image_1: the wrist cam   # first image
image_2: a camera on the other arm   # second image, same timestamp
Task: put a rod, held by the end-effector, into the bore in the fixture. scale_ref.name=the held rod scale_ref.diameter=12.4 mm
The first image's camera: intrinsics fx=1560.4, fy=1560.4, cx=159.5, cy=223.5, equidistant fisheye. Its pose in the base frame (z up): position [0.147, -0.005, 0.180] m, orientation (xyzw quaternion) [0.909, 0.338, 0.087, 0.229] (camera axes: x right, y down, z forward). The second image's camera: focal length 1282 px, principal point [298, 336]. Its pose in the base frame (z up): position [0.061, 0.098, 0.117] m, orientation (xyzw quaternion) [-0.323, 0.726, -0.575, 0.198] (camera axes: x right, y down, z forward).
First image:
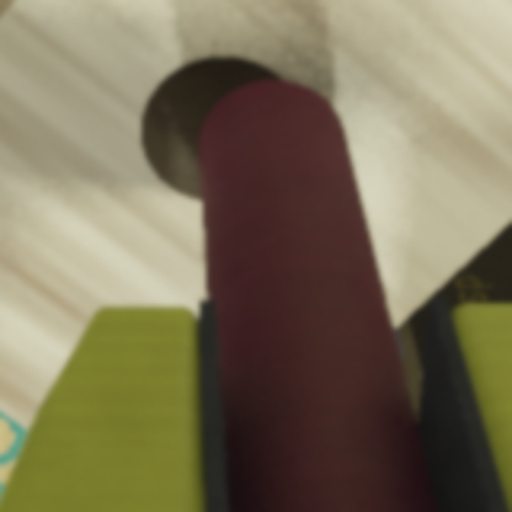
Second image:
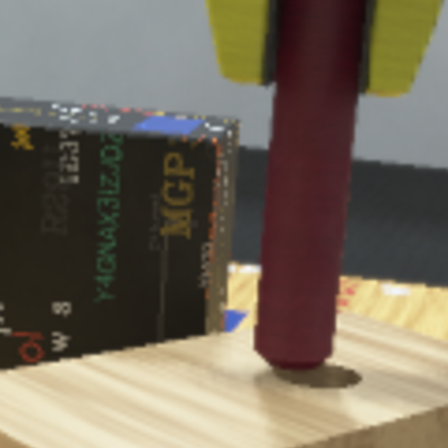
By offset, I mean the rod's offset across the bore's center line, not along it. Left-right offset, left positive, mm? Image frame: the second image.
4.1 mm
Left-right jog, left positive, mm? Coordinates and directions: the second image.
-4.1 mm
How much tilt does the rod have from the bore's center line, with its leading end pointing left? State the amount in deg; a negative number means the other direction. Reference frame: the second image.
0
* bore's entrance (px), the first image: [222, 131]
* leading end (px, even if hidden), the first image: [271, 138]
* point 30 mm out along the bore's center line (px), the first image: [238, 318]
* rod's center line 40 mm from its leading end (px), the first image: [311, 413]
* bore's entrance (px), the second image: [317, 374]
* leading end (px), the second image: [291, 362]
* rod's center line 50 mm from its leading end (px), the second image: [321, 31]
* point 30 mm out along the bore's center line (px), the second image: [335, 181]
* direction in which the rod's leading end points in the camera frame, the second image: [-0.09, 0.96, 0.26]
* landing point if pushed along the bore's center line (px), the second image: [291, 372]
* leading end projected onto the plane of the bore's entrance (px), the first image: [270, 130]
